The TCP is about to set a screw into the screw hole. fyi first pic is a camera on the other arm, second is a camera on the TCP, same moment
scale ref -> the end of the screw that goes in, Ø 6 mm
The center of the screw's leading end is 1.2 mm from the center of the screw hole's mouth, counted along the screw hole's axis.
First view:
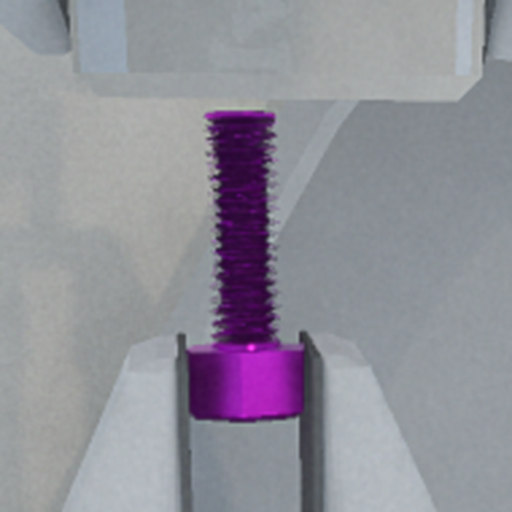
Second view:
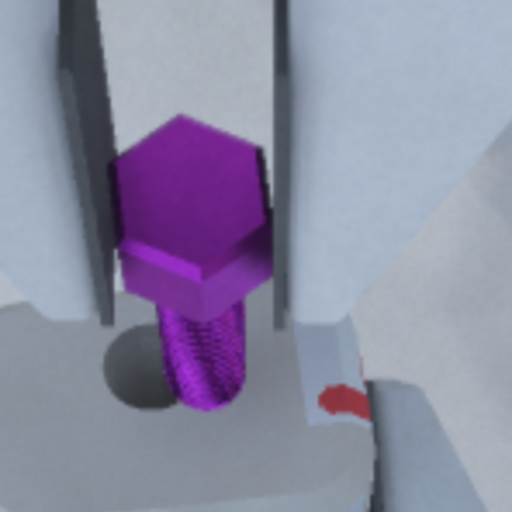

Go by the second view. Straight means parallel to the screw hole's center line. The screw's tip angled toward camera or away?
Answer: away
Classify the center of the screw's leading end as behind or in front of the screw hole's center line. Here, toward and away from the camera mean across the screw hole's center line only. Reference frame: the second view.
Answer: In front
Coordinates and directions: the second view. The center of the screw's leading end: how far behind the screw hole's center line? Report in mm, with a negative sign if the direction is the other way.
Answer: -1.7
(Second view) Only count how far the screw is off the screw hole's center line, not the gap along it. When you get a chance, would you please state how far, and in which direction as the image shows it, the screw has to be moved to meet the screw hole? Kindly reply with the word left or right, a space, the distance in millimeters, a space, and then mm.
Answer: left 3.9 mm
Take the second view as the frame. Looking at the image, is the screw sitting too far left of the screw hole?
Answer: No
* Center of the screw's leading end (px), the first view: (240, 113)
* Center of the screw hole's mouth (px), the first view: (290, 97)
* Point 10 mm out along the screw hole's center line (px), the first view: (291, 224)
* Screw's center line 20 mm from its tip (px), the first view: (246, 365)
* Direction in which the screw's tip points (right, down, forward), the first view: [-0.01, -0.98, -0.19]
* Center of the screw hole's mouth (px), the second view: (151, 366)
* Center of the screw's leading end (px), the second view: (206, 374)
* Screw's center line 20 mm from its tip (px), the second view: (193, 229)
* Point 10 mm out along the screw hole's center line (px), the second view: (141, 286)
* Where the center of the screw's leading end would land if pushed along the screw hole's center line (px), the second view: (206, 383)
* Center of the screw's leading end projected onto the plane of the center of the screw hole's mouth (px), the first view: (240, 97)
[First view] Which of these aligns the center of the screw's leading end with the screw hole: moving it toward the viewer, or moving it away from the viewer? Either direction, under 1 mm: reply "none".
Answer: Away
